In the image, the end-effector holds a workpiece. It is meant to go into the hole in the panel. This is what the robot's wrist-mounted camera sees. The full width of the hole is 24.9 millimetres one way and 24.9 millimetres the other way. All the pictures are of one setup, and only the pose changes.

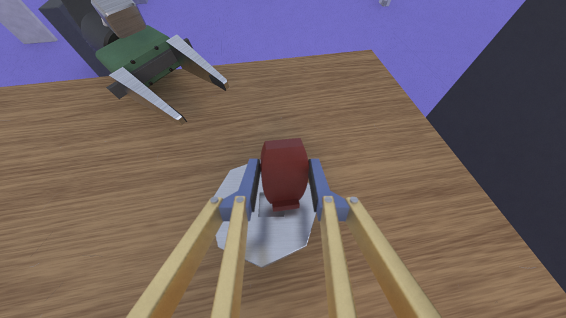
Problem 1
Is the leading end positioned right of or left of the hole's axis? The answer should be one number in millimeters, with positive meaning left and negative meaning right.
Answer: -12.2
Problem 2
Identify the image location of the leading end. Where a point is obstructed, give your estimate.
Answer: (284, 201)
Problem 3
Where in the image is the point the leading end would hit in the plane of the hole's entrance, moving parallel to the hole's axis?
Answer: (284, 203)

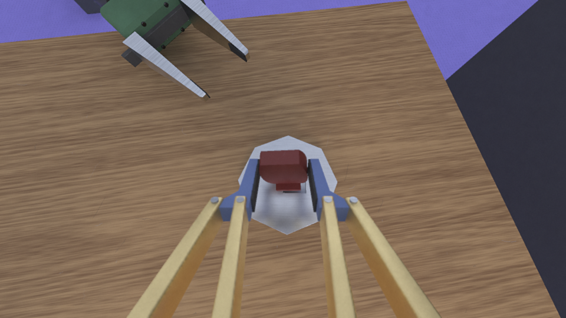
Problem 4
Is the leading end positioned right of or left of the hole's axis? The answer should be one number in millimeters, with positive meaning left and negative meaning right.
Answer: +6.2
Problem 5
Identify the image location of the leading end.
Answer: (289, 179)
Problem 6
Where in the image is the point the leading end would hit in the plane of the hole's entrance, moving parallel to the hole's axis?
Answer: (288, 181)

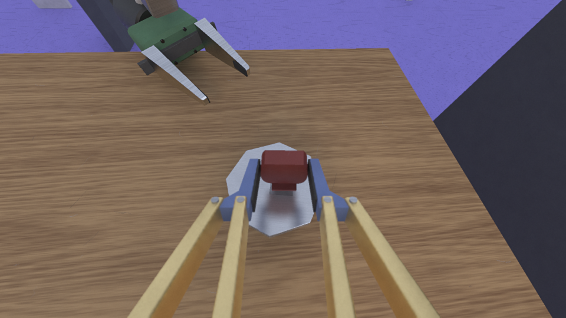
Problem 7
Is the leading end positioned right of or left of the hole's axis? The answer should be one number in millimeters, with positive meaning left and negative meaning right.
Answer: -2.0
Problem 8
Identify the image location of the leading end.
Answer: (284, 179)
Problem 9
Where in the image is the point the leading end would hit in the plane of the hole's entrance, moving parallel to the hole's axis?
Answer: (283, 184)

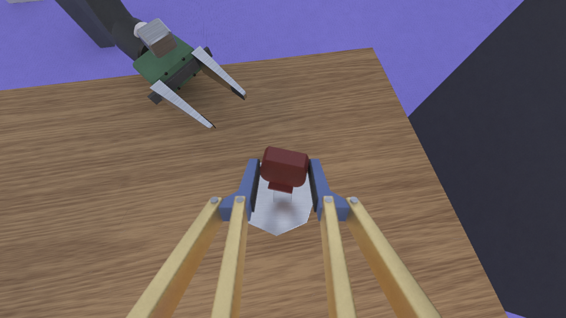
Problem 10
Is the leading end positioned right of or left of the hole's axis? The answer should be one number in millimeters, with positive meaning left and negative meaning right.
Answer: 0.0
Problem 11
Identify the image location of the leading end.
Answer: (282, 180)
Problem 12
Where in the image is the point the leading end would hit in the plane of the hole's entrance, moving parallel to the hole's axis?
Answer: (282, 195)

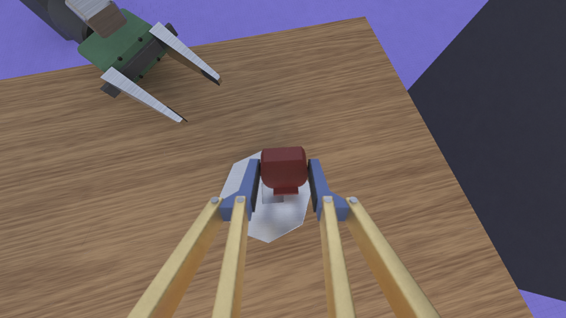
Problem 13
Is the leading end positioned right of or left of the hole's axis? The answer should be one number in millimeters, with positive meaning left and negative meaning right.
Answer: -15.0
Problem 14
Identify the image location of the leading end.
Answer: (285, 184)
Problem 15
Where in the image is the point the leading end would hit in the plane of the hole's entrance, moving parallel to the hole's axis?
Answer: (285, 190)

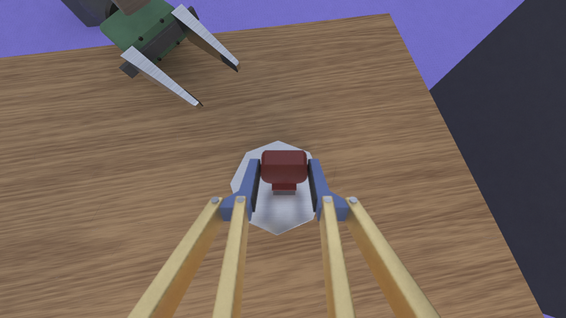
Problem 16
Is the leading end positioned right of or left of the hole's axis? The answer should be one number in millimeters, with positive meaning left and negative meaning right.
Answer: 0.0
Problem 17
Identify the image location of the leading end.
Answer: (284, 179)
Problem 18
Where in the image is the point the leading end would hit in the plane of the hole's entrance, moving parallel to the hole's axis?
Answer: (284, 184)

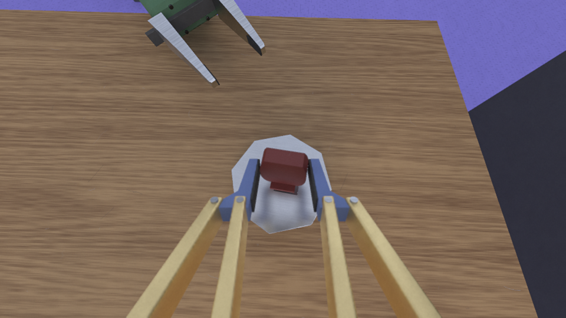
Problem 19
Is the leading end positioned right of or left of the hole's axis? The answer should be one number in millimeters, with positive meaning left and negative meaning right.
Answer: +3.7
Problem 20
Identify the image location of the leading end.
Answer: (284, 180)
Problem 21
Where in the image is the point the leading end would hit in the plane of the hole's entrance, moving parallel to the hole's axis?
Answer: (284, 181)

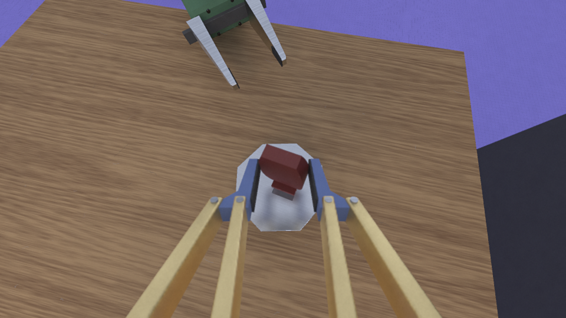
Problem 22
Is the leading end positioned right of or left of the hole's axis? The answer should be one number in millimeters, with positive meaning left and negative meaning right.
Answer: -1.7
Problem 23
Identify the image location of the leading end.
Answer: (287, 181)
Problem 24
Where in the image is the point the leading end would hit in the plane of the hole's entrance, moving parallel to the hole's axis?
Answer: (287, 185)
